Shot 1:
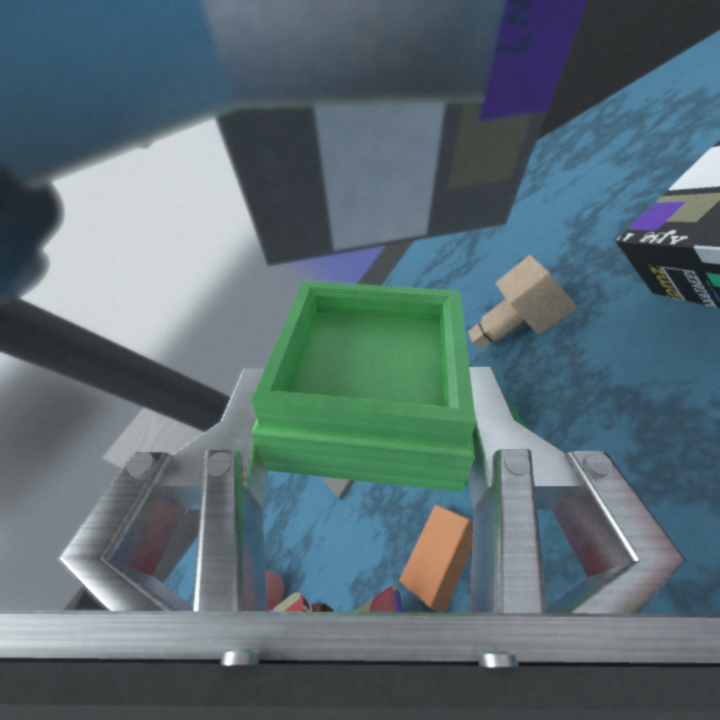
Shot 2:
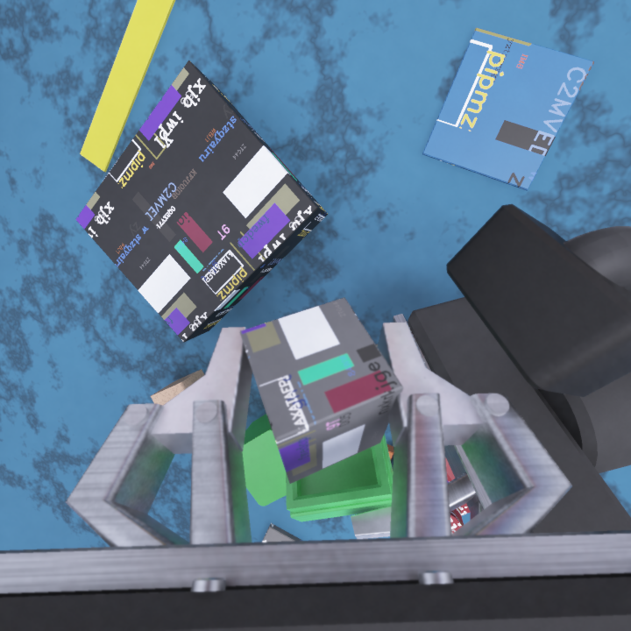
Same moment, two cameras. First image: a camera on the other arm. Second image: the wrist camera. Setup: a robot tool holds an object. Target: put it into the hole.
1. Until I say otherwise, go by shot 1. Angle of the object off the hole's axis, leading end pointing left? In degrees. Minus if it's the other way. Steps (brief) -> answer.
Leading end at [364, 176]
10 mm back along its center line: [362, 99]
If it were straight, that would be at [365, 92]
The difference has a component of 2.6 px left
At about 8.02 px/mm, that's 2.6 / 8.02 = 0.3 mm
Its tail end leans asin(0.3 / 10) = 2° that way, so its leading end points right
=> -2
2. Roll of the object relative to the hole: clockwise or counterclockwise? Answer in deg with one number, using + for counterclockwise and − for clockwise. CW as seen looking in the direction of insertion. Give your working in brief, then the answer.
Across its leading end, its midline runs from [264, 192] to [461, 160]
Matched to the hole, that would run from [267, 173] to [467, 179]
So it's rolled about 18° counterclockwise
=> 18
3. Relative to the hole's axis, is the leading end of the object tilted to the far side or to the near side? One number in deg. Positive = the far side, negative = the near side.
15
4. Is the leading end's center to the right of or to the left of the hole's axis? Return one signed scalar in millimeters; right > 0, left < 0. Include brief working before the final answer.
Leading end at [364, 176], hole at [371, 337]
Gap along the axis ≈ 34.1 mm
Pushed straight in, it lands at [364, 347]
Its miss has a component of 7.5 px left
Scale that way ≈ 4.66 px/mm
Offset = 7.5 / 4.66 = 1.6 mm
=> -1.6
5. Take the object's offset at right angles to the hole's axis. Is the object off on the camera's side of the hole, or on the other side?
the camera's side
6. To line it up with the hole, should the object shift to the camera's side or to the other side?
the other side
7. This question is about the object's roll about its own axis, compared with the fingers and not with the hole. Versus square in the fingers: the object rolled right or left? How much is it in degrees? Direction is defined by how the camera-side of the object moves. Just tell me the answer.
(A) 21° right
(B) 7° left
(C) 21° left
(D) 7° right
A
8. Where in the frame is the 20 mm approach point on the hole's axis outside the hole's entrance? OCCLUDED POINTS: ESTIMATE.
[373, 253]
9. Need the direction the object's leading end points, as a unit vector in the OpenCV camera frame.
[0.04, 0.51, 0.86]
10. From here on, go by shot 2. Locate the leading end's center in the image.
[317, 418]
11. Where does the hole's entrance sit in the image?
[331, 446]
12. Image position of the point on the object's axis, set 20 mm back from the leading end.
[316, 391]
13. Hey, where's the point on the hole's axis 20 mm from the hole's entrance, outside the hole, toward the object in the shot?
[318, 430]
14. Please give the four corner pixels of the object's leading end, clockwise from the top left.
[262, 396], [338, 367], [378, 442], [290, 482]
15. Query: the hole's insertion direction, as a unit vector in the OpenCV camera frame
[0.27, 0.60, 0.75]
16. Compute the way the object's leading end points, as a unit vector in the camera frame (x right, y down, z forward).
[0.02, 0.64, 0.77]
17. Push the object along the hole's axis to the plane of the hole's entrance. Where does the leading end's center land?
[339, 448]
